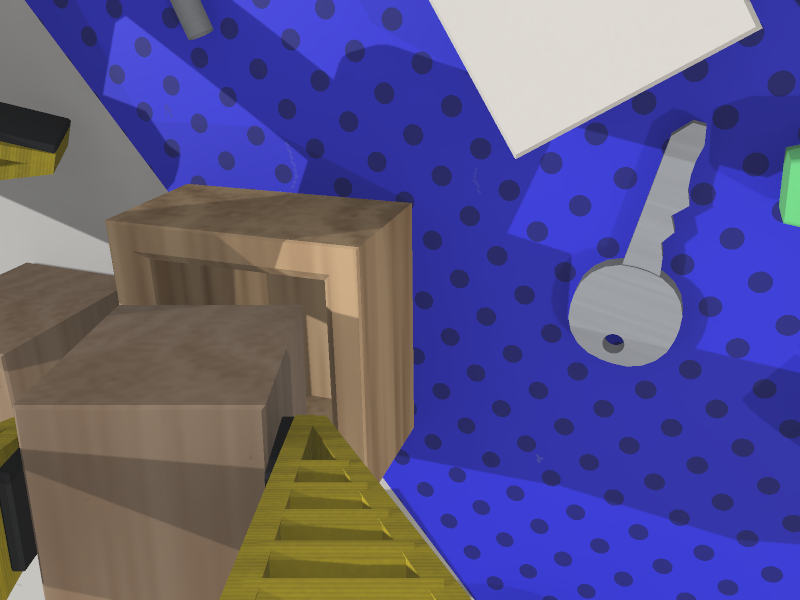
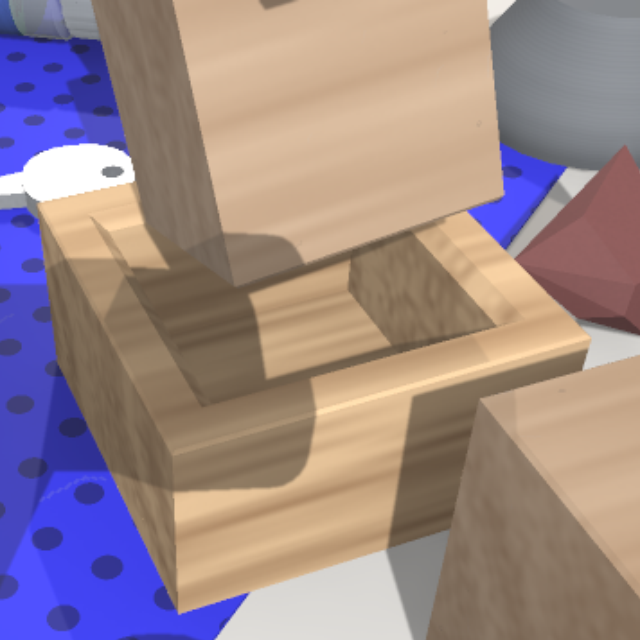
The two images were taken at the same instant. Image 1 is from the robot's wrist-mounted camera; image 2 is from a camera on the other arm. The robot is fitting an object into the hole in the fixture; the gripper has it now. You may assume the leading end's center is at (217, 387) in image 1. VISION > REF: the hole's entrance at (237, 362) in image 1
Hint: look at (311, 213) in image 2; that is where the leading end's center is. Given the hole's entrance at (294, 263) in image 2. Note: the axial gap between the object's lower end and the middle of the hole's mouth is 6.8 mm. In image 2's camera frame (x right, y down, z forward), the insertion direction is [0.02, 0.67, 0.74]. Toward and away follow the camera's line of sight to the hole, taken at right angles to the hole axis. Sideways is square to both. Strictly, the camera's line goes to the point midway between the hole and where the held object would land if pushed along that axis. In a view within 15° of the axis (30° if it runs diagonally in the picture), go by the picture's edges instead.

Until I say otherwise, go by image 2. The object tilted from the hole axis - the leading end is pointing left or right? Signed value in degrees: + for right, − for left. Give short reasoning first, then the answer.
Leading end at (311, 213)
20 mm back along its center line: (281, 38)
If it were straight, that would be at (323, 50)
The difference has a component of 43.4 px left
At about 9.3 px/mm, that's 43.4 / 9.3 = 4.7 mm
Its rear end leans asin(4.7 / 20) = 14° that way, so its leading end points right
Final answer: 14
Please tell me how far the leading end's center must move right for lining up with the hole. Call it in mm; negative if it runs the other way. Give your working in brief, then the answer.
Leading end at (311, 213), hole at (294, 263)
Gap along the axis ≈ 6.8 mm
Pushed straight in, it lands at (308, 261)
Its miss has a component of 14.1 px right
Scale that way ≈ 8.19 px/mm
Offset = 14.1 / 8.19 = 1.7 mm
Final answer: -1.7
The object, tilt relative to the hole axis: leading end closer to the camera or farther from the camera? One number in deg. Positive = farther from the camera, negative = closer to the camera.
-15
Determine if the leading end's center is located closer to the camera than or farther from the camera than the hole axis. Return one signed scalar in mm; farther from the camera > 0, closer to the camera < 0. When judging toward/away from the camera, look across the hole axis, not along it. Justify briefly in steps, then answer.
Image 2: leading end at (311, 213), hole at (294, 263)
Image 1: leading end at (217, 387), hole at (237, 362)
Let g be the gap along the axis, d the offset away from image 2's camera, and s the offset to the right in image 2
s ≈ 1.7 mm
In image 2 it looks 5.8 mm out along the axis: 0.82 g + 0.58 d = 5.8
In image 1 it looks 1.0 mm across the axis (down is positive): 0.94 d + 0.34 s = 1.0
Solving: g = 6.8 mm, d = 0.4 mm
Final answer: 0.4
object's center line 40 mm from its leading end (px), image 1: (153, 511)
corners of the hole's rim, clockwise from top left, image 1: (142, 262), (319, 284), (330, 461), (168, 428)
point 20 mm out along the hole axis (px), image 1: (176, 416)
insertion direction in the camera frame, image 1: [0.34, -0.38, 0.86]
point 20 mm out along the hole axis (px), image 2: (303, 112)
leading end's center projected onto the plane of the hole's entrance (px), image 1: (236, 370)
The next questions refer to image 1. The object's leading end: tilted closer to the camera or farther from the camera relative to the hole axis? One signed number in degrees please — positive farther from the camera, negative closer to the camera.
18
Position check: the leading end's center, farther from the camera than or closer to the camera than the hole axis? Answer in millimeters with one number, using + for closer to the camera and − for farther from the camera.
-1.4
